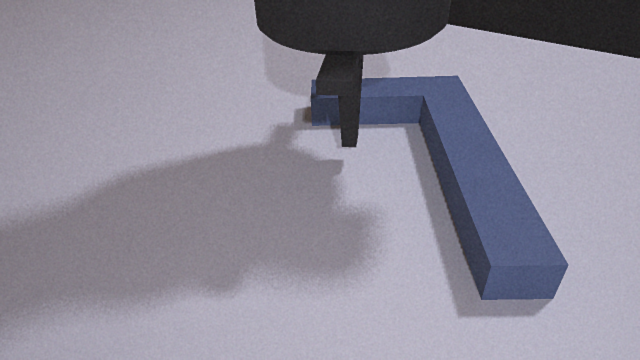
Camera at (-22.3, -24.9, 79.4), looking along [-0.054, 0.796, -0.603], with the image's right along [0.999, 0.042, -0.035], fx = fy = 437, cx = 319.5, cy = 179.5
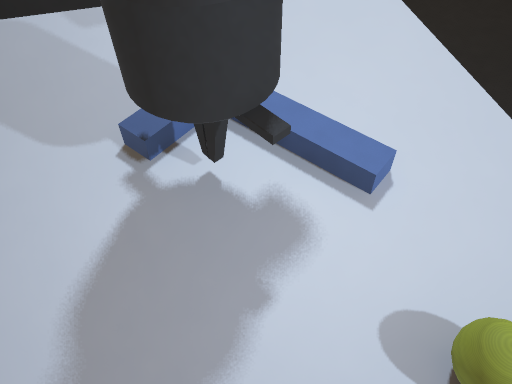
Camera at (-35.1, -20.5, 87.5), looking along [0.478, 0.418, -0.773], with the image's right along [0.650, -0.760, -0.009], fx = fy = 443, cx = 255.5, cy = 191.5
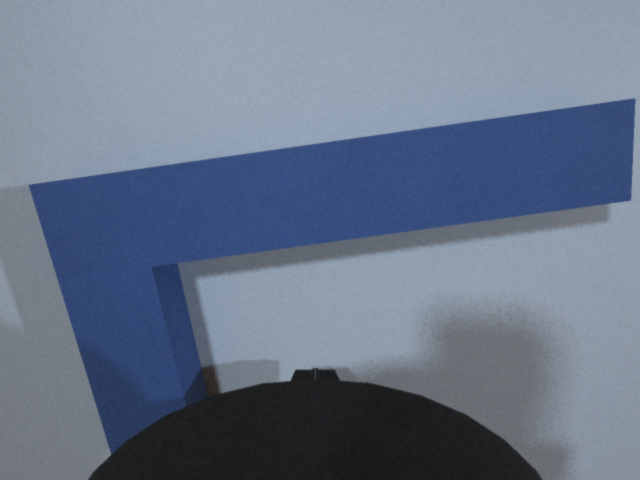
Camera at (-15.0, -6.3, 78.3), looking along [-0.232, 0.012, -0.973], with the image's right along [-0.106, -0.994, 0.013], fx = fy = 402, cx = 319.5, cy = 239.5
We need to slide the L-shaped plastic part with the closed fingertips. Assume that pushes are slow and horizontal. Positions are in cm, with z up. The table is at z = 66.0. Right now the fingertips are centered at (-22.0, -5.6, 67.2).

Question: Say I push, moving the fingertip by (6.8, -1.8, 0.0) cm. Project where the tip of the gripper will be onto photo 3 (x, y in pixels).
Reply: (354, 148)

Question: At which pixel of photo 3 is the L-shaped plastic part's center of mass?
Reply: (273, 244)

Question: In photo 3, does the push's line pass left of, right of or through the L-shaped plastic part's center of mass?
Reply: Right of it

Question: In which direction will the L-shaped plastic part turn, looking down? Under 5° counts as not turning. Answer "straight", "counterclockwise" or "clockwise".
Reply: counterclockwise

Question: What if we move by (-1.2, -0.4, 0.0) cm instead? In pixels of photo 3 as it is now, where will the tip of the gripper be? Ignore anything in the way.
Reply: (332, 410)
